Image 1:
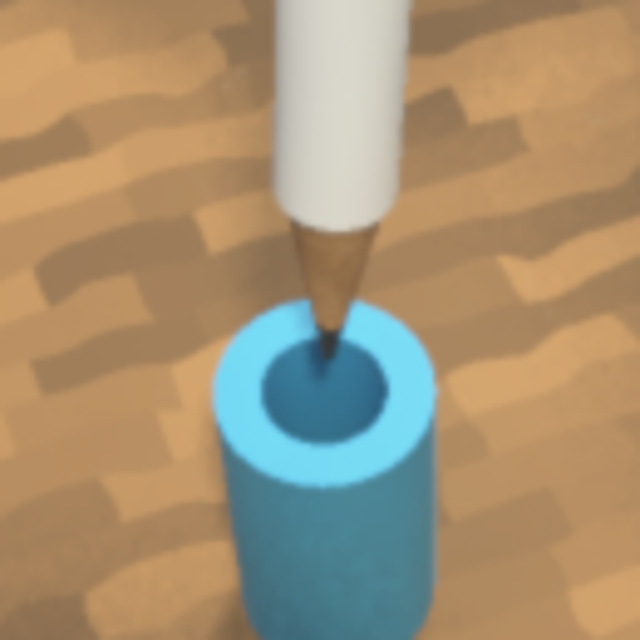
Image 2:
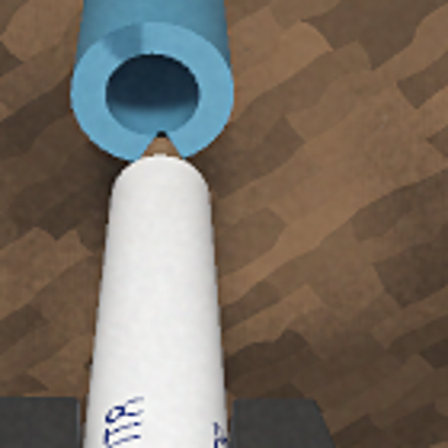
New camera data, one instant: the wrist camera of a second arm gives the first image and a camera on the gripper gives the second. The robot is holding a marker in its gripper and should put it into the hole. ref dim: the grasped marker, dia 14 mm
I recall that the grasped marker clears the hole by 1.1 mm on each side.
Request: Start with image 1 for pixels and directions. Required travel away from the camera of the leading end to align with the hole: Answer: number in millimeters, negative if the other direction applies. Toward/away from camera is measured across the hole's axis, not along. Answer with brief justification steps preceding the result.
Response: Image 1: leading end at (328, 356), hole at (324, 390)
Image 2: leading end at (161, 134), hole at (152, 95)
Let g be the gap along the axis, d the offset away from image 1's camera, and s the offset to the right in image 1
s ≈ 0.9 mm
In image 1 it looks 4.0 mm out along the axis: 0.54 g + 0.84 d = 4.0
In image 2 it looks 6.4 mm out along the axis: 0.48 g - 0.79 d - 0.38 s = 6.4
Solving: g = 10.6 mm, d = -2.1 mm
Answer: 2.1
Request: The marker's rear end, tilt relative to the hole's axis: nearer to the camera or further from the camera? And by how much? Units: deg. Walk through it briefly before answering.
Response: Leading end at (328, 356)
50 mm back along its center line: (342, 28)
If it were straight, that would be at (311, 89)
The difference has a component of 65.0 px further from the camera
At about 7.55 px/mm, that's 65.0 / 7.55 = 8.6 mm
Its rear end leans asin(8.6 / 50) = 10° that way, so its leading end points nearer to the camera
Answer: 10° further
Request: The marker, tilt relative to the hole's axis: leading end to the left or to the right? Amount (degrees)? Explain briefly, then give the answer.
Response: Leading end at (328, 356)
50 mm back along its center line: (342, 28)
If it were straight, that would be at (311, 89)
The difference has a component of 35.3 px to the right
At about 9.55 px/mm, that's 35.3 / 9.55 = 3.7 mm
Its rear end leans asin(3.7 / 50) = 4° that way, so its leading end points to the left
Answer: 4° left
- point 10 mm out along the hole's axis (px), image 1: (321, 346)
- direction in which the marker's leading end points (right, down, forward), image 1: [-0.06, 0.59, 0.81]
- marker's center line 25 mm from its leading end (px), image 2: (160, 194)
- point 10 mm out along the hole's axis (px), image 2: (151, 124)
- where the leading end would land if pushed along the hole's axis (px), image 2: (161, 103)
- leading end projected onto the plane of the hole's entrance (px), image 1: (331, 403)
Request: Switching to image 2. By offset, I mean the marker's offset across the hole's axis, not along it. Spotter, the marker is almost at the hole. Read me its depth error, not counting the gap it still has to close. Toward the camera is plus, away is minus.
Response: -1.5 mm
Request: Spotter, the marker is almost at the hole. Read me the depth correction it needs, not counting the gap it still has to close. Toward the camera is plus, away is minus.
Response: +1.5 mm
